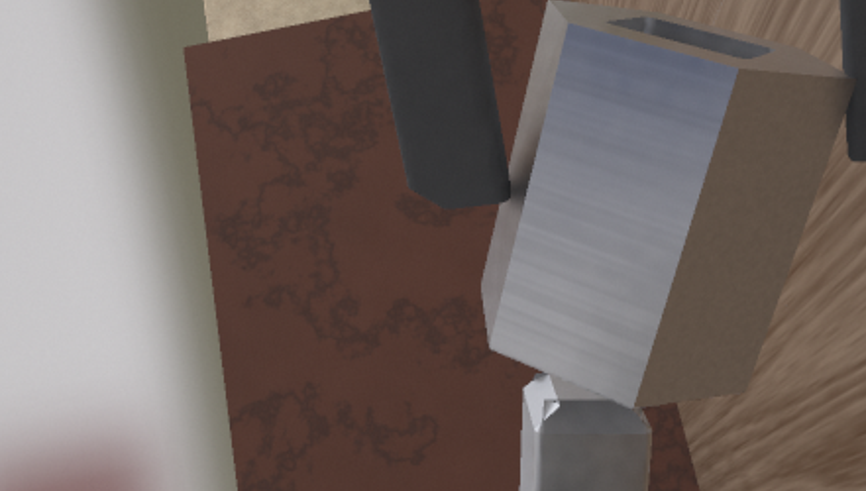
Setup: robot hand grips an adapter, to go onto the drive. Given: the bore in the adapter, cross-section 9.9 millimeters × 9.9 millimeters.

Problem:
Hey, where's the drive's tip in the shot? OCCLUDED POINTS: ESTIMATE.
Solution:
(586, 386)
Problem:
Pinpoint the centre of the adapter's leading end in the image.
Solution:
(604, 339)
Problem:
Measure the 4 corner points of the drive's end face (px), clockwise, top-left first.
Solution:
(534, 368), (623, 368), (642, 405), (545, 405)
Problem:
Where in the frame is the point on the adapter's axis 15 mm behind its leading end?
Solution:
(658, 155)
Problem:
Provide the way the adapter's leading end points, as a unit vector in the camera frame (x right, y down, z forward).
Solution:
[-0.19, 0.91, 0.37]
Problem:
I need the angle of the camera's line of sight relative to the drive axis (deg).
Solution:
66.8
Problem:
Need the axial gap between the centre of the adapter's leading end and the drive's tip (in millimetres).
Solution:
6
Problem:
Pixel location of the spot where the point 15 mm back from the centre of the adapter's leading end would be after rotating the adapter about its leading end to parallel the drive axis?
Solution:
(616, 147)
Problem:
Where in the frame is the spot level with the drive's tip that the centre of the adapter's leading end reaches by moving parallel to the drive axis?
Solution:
(600, 410)
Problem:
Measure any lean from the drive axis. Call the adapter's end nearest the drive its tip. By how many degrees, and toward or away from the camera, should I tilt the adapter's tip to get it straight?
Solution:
3.3 degrees, toward the camera.
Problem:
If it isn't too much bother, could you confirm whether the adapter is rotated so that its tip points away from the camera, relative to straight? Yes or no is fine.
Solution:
Yes
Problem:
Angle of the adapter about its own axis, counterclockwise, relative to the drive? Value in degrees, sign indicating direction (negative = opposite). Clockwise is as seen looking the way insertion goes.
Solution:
-30.2
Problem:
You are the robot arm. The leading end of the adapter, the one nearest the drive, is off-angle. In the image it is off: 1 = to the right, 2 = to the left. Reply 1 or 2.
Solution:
2
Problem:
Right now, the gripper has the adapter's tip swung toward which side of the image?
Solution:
Left
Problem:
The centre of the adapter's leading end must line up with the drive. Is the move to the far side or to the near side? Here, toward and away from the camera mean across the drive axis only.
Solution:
far side
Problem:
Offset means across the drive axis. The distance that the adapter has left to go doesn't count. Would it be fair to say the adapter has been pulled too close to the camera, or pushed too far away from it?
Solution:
pulled
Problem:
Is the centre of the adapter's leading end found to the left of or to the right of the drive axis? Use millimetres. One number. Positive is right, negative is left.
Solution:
1
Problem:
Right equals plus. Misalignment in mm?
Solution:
1 mm
